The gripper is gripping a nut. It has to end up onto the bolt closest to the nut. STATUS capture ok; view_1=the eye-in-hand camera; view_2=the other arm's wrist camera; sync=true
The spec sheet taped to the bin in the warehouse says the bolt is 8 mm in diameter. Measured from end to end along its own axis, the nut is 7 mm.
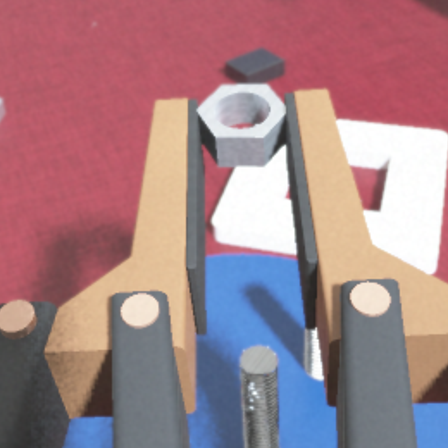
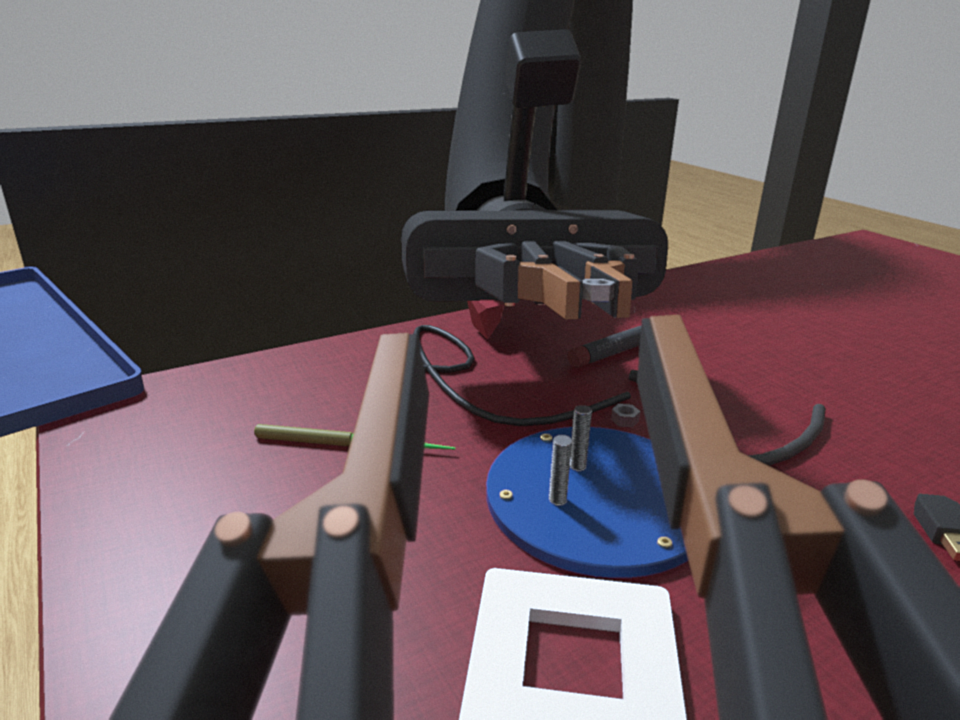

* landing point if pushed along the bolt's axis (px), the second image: (585, 409)
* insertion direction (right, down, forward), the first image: [0.07, 0.84, 0.54]
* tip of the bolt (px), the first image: (258, 359)
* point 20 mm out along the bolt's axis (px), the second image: (586, 369)
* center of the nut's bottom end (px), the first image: (244, 141)

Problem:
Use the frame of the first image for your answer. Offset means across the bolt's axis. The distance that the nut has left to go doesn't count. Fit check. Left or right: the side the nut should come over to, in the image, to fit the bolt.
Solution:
Right

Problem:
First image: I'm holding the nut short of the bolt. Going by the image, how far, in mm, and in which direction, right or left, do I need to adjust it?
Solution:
1.1 mm, right
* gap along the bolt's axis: 53.6 mm
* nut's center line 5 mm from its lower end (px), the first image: (242, 118)
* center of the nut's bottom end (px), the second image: (596, 298)
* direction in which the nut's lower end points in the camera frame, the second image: [-0.01, 0.95, 0.30]

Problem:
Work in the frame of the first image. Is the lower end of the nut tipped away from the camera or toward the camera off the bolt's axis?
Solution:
away

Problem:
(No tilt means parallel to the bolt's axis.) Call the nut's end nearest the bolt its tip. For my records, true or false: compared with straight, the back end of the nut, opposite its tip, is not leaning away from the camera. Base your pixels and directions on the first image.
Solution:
True
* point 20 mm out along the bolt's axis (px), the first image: (256, 288)

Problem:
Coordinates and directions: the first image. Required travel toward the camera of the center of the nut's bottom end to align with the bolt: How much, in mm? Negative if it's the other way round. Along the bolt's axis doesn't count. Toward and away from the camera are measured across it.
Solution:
-0.1
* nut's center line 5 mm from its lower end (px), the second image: (597, 286)
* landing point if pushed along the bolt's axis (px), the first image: (253, 360)
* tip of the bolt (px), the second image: (583, 409)

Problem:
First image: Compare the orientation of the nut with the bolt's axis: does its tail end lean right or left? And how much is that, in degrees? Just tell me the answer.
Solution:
left, 1 degree
